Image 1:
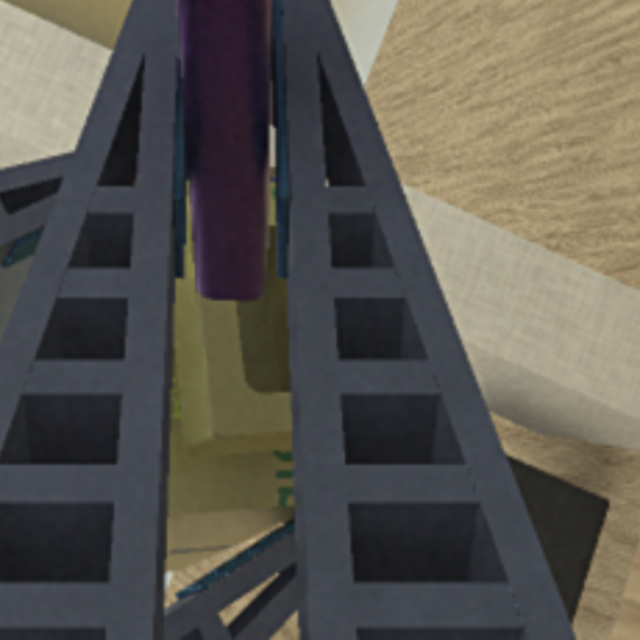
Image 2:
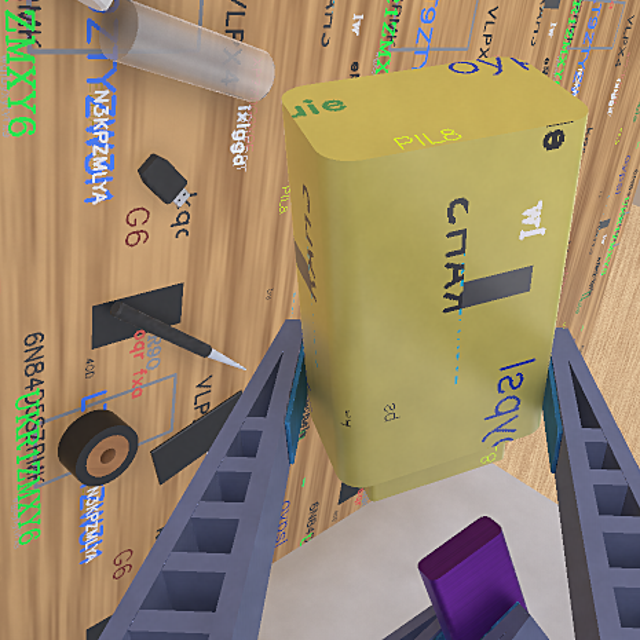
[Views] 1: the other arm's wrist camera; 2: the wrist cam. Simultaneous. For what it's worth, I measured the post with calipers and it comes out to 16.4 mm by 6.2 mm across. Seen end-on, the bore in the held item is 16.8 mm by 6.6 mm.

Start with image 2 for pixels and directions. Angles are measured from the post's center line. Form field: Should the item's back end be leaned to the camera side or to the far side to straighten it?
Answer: The back end should be leaned 14.7° to the far side.

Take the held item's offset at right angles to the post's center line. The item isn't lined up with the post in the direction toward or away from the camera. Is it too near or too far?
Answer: Too far

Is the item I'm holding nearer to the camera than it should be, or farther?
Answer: It's farther than it should be.

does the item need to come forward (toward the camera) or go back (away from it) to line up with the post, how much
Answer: forward, 3.1 mm

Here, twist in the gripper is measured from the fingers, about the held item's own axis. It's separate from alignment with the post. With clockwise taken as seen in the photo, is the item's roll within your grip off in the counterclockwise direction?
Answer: Yes

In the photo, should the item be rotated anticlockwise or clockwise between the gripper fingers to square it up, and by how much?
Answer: It should be rotated 24.7° clockwise between the fingers.

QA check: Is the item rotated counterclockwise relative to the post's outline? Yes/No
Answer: No

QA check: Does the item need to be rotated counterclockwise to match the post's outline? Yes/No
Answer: Yes

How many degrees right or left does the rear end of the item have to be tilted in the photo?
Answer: 14.2° left.

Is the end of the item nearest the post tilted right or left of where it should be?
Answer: left
